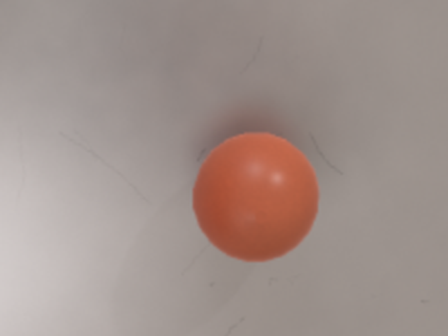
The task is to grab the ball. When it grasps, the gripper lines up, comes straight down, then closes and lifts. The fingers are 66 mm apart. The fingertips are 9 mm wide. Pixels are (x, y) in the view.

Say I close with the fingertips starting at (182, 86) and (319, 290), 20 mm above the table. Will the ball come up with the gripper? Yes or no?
Yes
